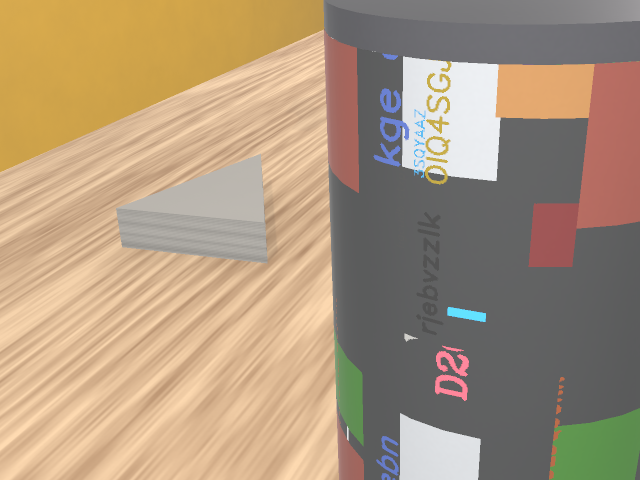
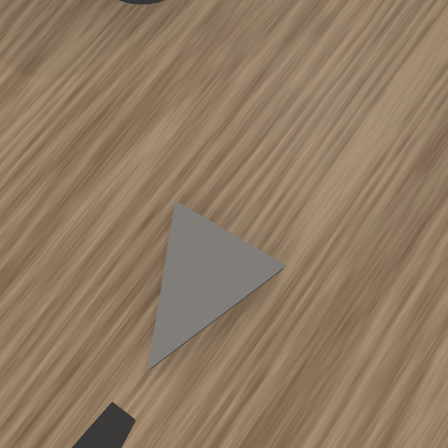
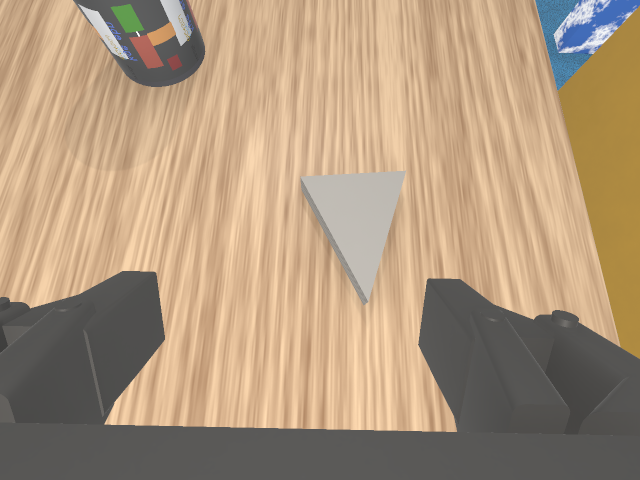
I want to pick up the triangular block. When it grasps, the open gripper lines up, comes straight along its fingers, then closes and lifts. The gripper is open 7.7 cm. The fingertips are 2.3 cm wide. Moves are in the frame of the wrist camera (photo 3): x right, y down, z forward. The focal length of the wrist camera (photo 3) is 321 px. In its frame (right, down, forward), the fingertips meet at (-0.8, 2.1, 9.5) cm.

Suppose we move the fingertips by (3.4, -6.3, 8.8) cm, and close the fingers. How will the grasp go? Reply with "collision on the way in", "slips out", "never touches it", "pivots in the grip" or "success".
never touches it

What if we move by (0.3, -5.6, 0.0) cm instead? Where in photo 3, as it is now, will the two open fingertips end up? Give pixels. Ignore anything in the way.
(169, 115) and (430, 122)

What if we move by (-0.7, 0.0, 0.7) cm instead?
(148, 303) and (392, 308)

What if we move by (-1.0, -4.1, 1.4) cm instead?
(152, 176) and (379, 182)

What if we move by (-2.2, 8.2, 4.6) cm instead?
(163, 473) and (338, 476)
